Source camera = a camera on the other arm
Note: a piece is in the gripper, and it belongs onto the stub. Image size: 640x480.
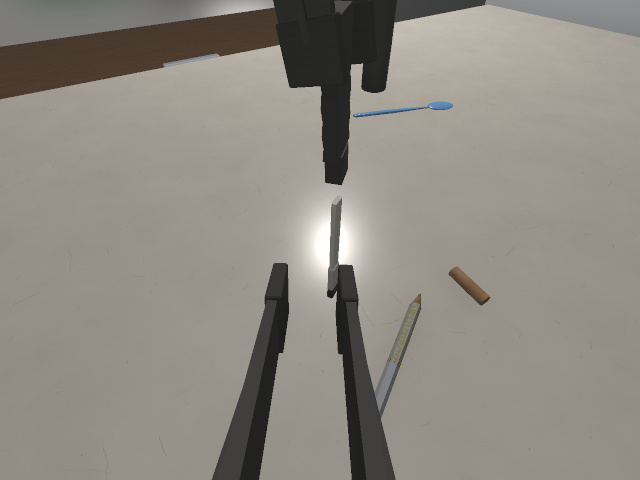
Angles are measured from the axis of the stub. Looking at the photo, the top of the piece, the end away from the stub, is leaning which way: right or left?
left
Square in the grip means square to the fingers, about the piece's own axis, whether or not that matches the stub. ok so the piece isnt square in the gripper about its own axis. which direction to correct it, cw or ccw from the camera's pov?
cw
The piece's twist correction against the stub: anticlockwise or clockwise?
The twist correction is clockwise.
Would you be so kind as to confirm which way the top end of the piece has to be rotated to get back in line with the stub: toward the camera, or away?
Away
